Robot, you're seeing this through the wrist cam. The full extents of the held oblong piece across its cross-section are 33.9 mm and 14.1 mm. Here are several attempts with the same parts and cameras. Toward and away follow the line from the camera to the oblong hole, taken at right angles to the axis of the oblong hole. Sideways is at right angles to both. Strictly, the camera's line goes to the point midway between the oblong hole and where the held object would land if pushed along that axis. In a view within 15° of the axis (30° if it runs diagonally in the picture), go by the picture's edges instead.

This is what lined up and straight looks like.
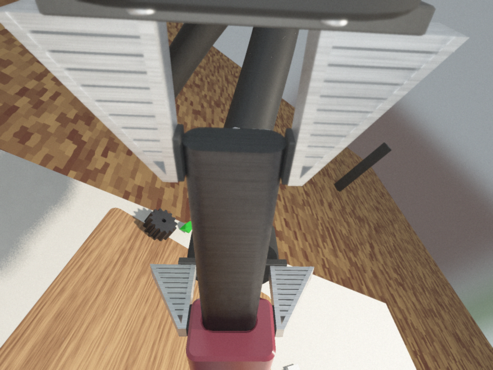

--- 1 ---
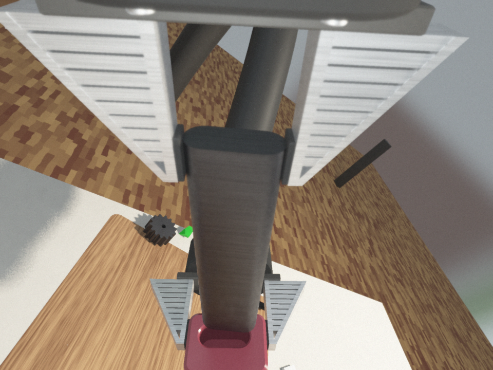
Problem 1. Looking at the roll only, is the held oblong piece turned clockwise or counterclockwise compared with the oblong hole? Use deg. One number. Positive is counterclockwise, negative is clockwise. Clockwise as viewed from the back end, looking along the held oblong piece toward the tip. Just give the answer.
-5

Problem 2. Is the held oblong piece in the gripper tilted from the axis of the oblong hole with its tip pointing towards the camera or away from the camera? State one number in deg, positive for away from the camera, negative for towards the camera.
-1
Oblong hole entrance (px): (224, 334)
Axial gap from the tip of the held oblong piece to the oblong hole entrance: 19.6 mm

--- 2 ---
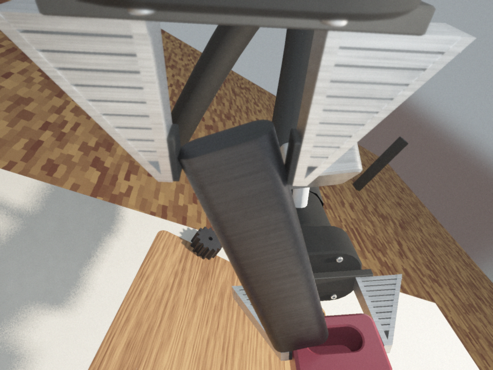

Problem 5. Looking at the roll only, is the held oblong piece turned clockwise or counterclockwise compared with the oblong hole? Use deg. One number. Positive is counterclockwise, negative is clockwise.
2
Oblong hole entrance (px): (334, 339)
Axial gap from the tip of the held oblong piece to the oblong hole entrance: 6.1 mm

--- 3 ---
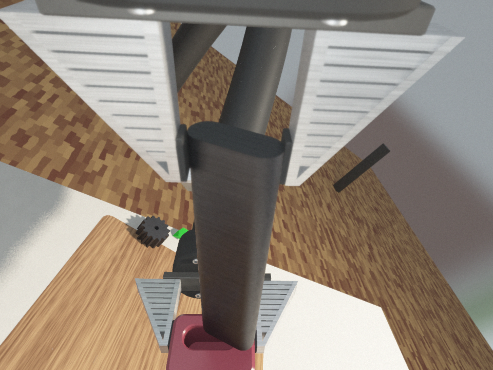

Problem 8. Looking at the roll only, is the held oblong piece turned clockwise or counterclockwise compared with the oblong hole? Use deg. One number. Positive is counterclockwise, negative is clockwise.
-26

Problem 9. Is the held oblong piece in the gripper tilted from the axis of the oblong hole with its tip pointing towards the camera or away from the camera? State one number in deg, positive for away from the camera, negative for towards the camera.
-3
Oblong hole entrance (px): (210, 336)
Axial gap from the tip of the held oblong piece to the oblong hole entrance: 11.1 mm

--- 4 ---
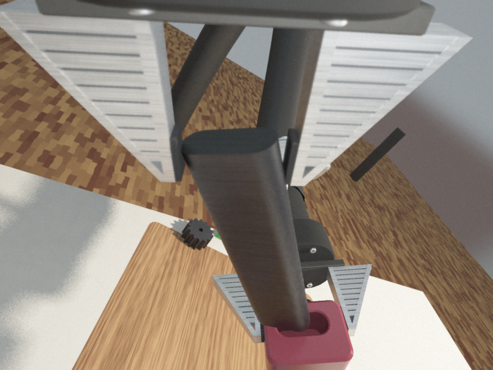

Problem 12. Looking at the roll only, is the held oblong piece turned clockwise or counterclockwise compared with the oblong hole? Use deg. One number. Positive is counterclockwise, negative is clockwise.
-18

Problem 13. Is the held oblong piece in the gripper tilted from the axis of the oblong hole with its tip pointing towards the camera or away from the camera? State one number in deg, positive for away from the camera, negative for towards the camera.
2
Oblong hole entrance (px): (302, 323)
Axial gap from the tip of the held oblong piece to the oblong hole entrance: 11.1 mm

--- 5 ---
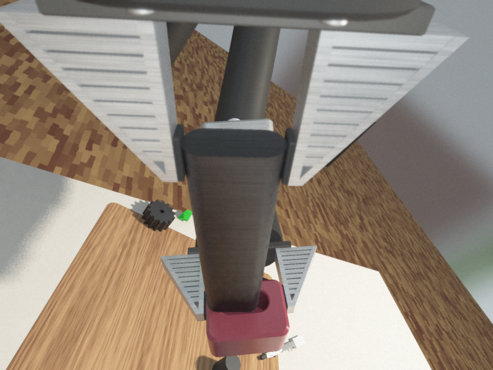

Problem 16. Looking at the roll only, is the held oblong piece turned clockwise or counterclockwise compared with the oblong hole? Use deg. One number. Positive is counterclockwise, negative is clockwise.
-5

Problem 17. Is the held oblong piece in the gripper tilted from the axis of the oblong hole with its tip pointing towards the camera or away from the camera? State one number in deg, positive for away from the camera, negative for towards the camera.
2
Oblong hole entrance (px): (243, 301)
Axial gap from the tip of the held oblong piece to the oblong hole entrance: 3.8 mm
